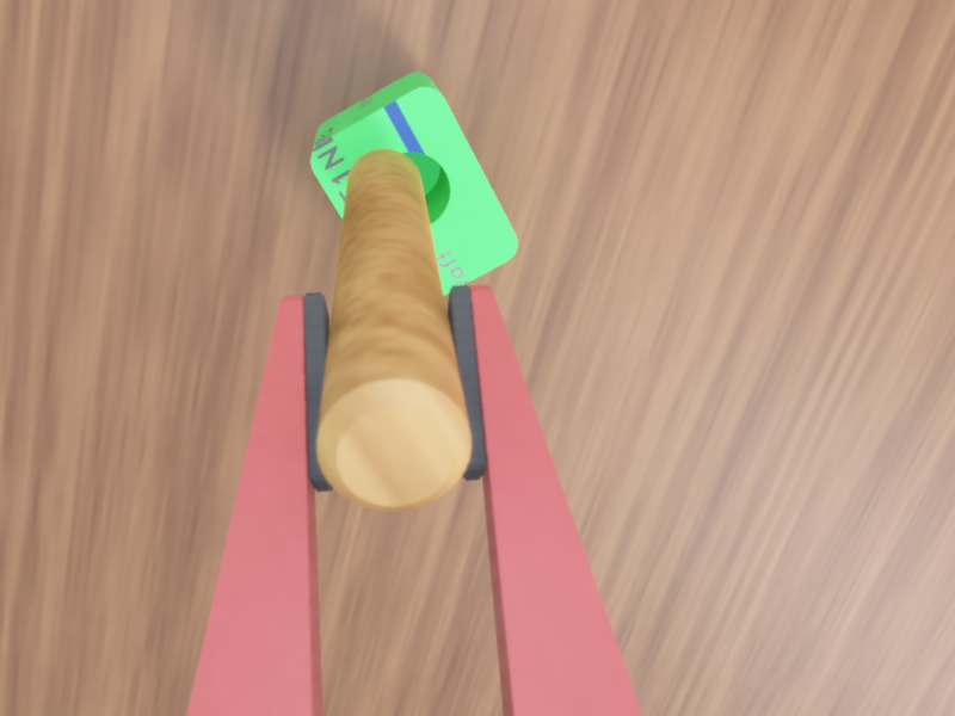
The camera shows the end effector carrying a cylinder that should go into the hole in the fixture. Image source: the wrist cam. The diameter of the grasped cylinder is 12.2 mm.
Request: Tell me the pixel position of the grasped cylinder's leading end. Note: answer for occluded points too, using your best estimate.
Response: (384, 183)

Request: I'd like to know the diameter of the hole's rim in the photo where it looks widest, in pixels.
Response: 78

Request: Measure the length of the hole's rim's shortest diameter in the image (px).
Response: 77

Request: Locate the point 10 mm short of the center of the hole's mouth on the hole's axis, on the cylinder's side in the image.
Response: (415, 206)

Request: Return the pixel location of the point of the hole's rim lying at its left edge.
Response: (372, 192)

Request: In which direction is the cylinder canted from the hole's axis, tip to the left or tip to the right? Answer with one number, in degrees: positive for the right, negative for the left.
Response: 1

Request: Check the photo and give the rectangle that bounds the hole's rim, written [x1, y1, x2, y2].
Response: [372, 152, 450, 229]

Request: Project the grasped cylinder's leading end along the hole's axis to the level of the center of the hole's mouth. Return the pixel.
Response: (383, 178)

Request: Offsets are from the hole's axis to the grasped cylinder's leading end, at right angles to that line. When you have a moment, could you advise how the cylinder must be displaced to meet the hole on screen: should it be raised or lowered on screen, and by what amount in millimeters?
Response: Lowered, 2.3 mm

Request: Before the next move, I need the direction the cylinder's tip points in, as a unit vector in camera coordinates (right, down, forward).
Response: [-0.10, -0.43, 0.90]

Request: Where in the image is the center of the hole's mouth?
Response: (411, 191)

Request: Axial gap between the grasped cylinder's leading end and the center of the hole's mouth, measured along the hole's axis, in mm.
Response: Hard to tell when looking along the axis: about 0 to 11 mm. A side view would settle it.

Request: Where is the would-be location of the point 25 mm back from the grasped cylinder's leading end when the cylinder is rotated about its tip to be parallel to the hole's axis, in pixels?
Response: (389, 224)

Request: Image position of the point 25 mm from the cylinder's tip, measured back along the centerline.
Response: (386, 229)

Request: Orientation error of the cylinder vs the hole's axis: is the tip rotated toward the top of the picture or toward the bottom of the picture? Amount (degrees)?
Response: 1 deg up
